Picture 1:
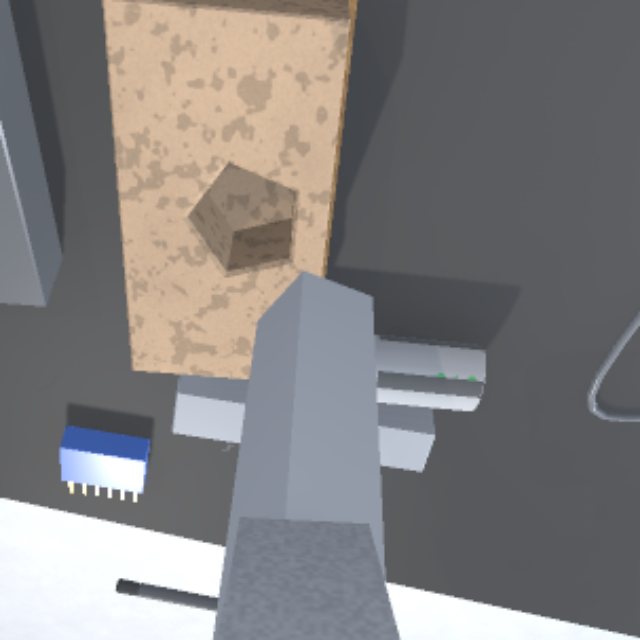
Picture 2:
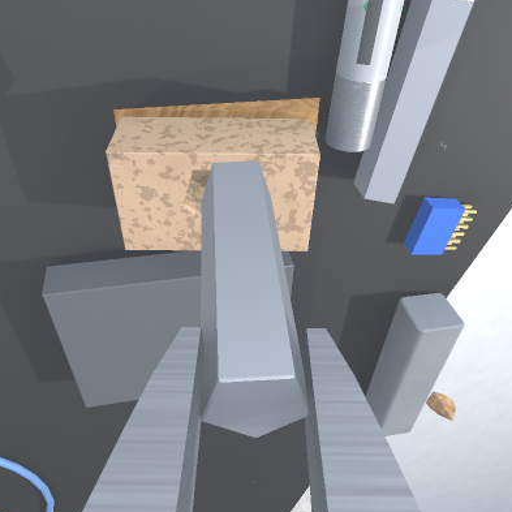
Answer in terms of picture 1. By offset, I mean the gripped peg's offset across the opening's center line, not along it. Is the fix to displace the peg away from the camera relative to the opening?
No
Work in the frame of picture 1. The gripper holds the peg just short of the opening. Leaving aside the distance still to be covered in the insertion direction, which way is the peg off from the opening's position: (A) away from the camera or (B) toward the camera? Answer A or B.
A
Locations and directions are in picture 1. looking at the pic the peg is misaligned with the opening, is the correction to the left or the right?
to the left
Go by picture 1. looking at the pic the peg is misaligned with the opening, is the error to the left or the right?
to the right
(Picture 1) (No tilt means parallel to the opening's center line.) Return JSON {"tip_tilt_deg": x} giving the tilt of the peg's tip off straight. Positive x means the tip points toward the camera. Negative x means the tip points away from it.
{"tip_tilt_deg": 3}
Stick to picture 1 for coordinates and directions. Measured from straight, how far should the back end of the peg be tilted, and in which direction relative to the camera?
3°, toward the camera
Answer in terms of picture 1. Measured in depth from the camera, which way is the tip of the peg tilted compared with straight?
Toward the camera
